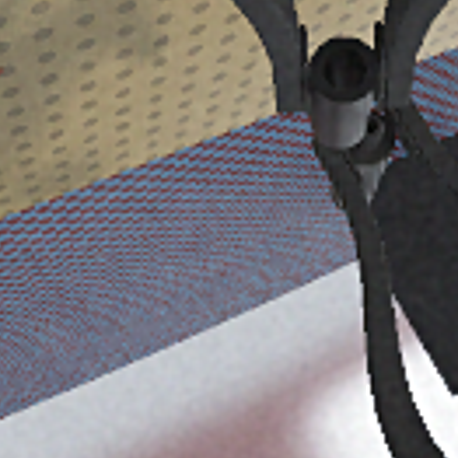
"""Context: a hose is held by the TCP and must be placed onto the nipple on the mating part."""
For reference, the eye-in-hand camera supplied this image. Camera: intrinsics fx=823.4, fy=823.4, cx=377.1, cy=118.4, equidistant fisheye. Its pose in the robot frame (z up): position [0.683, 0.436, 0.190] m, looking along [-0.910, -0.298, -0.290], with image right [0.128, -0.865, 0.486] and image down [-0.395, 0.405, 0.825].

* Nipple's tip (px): (370, 125)
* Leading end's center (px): (339, 121)
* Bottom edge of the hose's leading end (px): (338, 149)
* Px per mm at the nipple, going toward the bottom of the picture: 3.9
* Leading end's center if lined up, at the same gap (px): (374, 108)
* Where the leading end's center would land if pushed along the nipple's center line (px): (337, 137)
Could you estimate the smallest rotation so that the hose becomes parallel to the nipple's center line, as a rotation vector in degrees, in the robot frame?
[0, -1, 0]
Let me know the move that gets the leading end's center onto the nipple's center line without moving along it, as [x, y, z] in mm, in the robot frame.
[1.0, -8.7, 1.1]
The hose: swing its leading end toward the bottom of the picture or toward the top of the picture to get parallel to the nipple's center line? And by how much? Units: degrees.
Up, 1°
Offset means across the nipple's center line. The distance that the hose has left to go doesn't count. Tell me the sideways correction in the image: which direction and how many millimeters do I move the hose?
Right, 8 mm
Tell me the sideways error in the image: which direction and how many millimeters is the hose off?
Left, 8 mm
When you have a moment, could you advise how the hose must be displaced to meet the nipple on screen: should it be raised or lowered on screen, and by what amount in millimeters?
Raised, 3 mm
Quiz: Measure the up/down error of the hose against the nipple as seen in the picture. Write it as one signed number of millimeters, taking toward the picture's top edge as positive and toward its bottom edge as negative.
-3 mm
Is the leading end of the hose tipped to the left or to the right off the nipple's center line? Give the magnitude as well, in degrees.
0°
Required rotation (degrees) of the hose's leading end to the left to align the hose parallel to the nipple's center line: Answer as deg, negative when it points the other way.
0
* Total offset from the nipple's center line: 9 mm
